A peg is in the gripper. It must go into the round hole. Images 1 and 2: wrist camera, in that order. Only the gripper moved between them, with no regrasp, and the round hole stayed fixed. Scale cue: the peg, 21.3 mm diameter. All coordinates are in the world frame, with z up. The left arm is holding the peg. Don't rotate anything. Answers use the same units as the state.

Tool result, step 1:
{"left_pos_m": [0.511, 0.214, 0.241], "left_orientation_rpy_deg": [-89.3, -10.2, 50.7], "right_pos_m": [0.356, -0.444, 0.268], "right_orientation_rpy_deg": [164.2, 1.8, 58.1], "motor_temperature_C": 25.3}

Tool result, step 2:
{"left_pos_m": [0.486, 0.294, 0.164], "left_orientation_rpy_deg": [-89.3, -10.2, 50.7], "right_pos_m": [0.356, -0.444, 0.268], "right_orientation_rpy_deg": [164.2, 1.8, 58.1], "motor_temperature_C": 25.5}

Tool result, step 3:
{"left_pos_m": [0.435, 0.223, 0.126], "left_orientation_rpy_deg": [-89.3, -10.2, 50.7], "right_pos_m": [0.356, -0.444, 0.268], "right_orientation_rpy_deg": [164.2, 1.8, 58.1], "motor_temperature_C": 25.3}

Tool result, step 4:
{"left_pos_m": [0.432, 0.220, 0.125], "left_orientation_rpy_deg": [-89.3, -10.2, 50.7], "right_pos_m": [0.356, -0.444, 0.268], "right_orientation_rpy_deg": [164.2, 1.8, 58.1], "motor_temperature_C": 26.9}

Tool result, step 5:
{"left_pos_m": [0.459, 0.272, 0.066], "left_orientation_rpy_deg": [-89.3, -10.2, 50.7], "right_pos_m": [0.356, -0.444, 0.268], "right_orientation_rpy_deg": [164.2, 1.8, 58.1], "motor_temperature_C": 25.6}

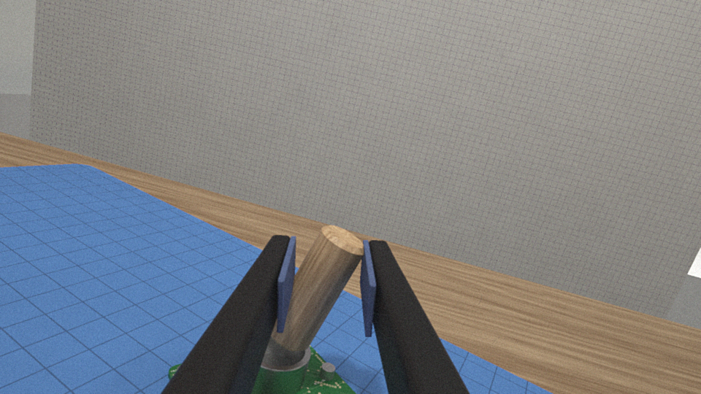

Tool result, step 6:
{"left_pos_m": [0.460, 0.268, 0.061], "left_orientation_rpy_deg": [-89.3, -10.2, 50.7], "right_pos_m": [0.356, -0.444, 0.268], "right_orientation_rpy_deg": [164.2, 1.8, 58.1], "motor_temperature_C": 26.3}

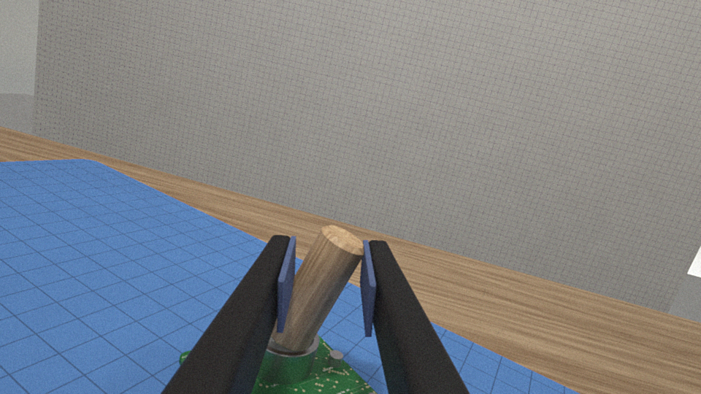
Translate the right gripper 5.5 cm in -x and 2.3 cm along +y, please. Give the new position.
[0.301, -0.421, 0.268]
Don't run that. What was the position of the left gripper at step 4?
[0.432, 0.220, 0.125]
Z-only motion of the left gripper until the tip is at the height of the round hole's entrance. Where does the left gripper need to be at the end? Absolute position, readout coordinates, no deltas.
[0.460, 0.268, 0.058]
